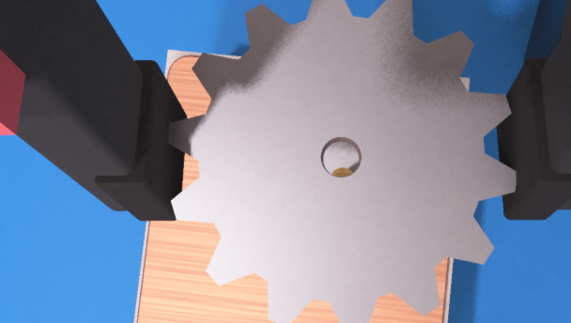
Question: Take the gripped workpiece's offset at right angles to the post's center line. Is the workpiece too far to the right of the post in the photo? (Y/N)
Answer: Y
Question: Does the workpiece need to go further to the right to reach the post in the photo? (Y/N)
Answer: N
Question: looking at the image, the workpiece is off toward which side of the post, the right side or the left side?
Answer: the right side
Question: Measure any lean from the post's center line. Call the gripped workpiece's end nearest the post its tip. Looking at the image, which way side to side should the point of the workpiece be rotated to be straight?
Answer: Right
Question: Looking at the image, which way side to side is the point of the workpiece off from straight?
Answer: Left
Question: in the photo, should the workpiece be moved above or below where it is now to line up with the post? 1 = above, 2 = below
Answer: 2
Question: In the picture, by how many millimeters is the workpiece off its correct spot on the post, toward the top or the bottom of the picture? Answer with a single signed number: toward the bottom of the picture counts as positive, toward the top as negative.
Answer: -3 mm
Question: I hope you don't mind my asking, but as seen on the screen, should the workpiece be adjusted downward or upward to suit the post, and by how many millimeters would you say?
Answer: Downward, 3 mm
